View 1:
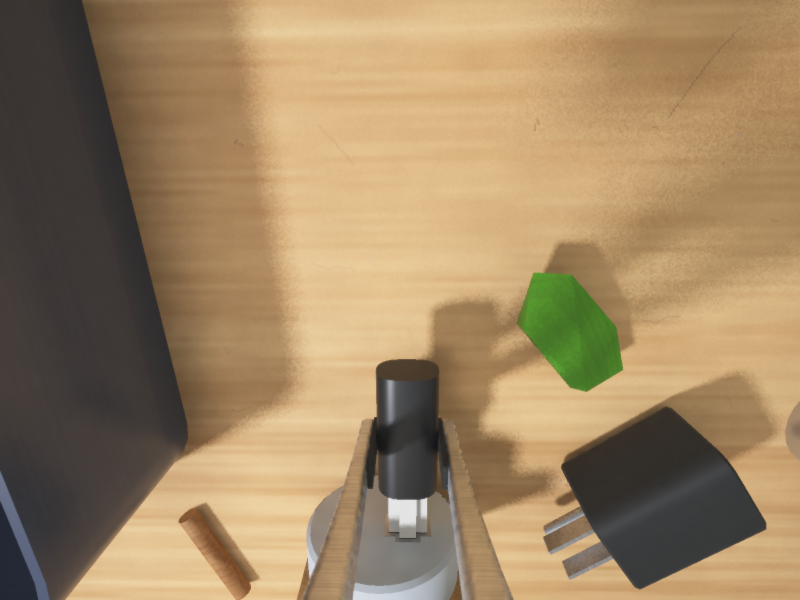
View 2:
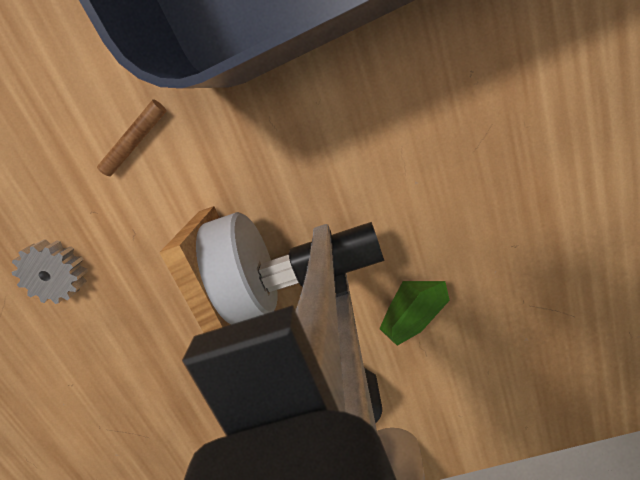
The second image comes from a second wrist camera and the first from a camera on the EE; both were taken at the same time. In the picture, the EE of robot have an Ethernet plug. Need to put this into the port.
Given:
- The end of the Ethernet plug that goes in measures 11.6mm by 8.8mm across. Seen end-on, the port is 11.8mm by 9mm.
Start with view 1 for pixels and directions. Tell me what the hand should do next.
It's lined up and straight, so push it straight in.
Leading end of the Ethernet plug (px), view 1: (407, 524)
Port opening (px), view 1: (407, 525)
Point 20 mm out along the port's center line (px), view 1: (407, 471)
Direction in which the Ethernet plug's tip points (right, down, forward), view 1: [0.01, 0.95, 0.30]
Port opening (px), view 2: (264, 278)
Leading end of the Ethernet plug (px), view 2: (264, 278)
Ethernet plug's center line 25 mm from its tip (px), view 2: (316, 261)
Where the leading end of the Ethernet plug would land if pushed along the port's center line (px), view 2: (264, 278)
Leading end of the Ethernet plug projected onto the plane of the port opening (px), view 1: (407, 525)
